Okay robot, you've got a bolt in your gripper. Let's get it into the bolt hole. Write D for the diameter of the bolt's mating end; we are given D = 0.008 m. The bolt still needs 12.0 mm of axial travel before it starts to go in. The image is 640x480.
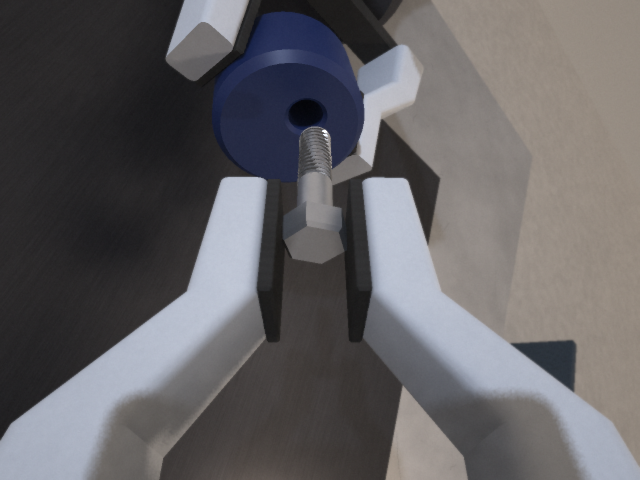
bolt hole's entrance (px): (306, 117)
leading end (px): (315, 138)
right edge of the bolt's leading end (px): (330, 136)
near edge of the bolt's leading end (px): (312, 125)
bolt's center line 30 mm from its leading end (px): (314, 230)
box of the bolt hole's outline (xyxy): [288, 101, 323, 132]
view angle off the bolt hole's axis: 33 degrees
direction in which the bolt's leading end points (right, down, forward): [-0.01, -0.78, 0.63]
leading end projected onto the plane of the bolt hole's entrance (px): (310, 112)
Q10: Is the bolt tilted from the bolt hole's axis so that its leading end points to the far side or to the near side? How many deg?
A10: near side, 1 degree
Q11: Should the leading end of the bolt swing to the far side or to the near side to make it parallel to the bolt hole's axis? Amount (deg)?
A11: far side, 1 degree
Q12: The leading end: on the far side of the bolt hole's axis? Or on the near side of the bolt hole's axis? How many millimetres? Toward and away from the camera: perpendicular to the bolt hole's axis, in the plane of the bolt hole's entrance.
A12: near side, 1 mm
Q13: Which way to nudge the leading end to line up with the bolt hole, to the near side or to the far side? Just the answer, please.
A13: far side
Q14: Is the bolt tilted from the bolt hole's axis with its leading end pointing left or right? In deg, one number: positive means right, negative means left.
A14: 7
